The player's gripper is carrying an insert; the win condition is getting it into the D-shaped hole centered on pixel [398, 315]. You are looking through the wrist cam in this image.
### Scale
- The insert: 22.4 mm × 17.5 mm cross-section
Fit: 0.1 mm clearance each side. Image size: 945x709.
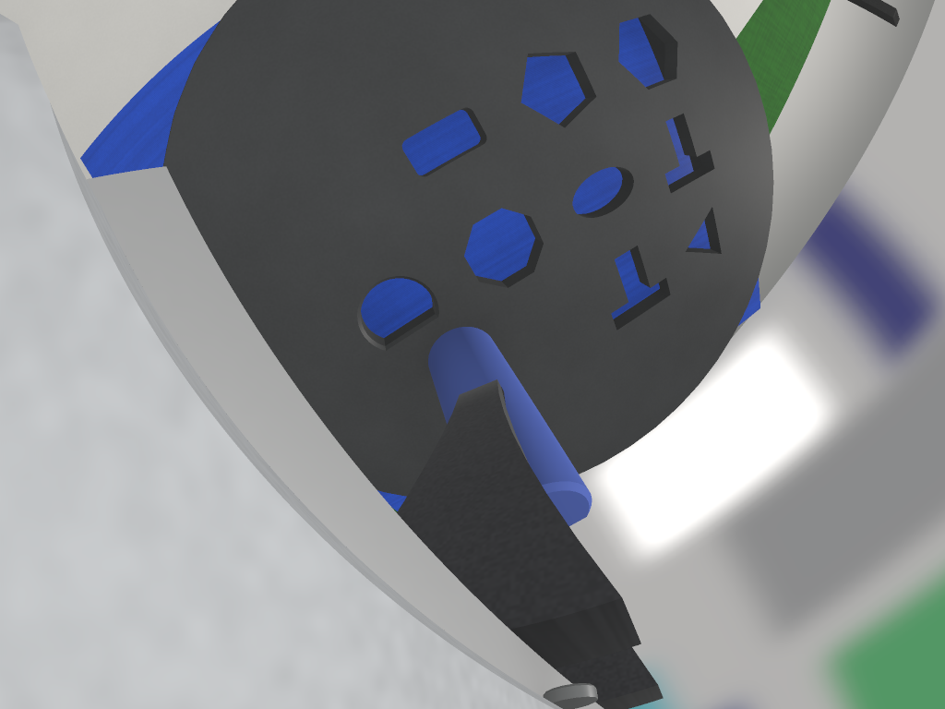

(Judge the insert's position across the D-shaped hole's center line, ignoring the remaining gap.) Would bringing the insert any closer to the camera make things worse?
No
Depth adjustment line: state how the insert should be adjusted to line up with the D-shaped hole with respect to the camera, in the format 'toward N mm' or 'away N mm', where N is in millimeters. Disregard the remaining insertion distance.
toward 20.6 mm
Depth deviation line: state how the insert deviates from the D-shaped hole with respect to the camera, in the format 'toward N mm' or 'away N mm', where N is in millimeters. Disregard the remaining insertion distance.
away 20.6 mm
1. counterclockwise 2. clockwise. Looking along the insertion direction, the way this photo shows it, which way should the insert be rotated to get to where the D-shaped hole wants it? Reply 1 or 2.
1
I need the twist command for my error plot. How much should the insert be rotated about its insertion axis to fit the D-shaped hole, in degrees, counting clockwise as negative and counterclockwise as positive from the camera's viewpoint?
3.8°
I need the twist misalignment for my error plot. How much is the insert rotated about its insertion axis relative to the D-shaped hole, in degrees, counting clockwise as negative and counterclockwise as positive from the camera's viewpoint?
-3.8°
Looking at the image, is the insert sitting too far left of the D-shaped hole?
No
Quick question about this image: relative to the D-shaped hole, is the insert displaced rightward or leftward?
It's displaced rightward.
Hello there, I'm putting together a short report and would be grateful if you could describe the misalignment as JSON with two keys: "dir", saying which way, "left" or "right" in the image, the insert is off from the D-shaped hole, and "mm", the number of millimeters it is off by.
{"dir": "right", "mm": 14.0}
